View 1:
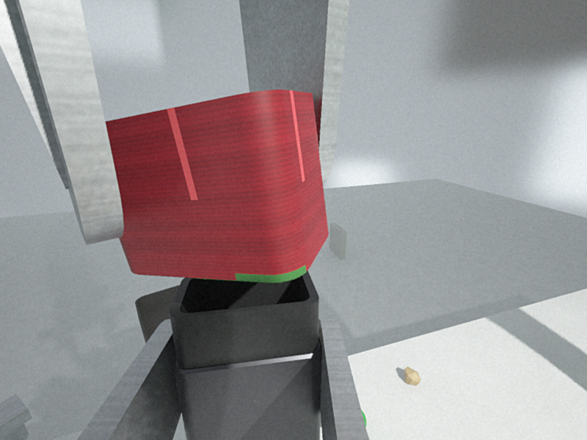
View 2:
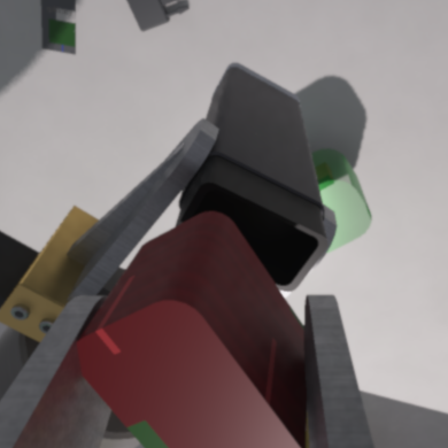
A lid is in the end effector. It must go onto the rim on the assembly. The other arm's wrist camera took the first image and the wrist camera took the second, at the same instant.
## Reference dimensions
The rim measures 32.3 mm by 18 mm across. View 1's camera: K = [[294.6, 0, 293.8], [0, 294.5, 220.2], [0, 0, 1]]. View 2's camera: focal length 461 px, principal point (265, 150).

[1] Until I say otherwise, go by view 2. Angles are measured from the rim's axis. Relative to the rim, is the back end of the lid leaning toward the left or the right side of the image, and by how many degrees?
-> Toward the left side, 7 degrees
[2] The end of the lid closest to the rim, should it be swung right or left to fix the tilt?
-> It should be swung left.
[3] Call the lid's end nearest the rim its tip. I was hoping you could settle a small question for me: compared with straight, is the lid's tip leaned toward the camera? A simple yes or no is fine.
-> No
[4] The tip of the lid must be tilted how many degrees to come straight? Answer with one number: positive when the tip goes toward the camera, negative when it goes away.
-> +4°
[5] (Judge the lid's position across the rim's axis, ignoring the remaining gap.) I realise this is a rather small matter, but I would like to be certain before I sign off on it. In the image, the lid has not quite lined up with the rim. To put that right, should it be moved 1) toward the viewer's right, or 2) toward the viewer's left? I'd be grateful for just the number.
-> 1
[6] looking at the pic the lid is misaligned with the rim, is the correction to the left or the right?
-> to the right
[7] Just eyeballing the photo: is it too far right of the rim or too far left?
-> It's too far left.
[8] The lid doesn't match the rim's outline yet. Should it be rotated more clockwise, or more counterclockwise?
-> It should be rotated more counterclockwise.
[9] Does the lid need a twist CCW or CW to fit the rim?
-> It needs a 29° twist CCW.
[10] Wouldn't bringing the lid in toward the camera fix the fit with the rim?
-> Yes
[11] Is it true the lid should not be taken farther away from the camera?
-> Yes
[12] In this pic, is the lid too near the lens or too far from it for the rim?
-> Too far
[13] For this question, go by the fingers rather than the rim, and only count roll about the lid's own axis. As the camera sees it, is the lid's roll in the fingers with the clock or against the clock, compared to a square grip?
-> against the clock
